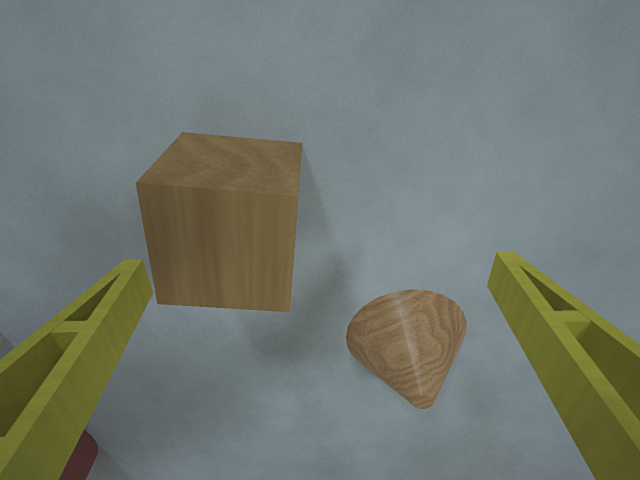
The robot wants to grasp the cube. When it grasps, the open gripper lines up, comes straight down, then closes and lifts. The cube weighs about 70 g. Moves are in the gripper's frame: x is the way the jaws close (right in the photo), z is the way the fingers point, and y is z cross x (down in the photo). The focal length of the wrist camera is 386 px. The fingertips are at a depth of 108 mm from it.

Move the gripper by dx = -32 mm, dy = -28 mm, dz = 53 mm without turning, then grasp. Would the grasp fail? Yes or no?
Yes

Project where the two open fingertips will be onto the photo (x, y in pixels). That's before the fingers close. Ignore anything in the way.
(90, 122) and (360, 117)

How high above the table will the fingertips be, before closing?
17 mm
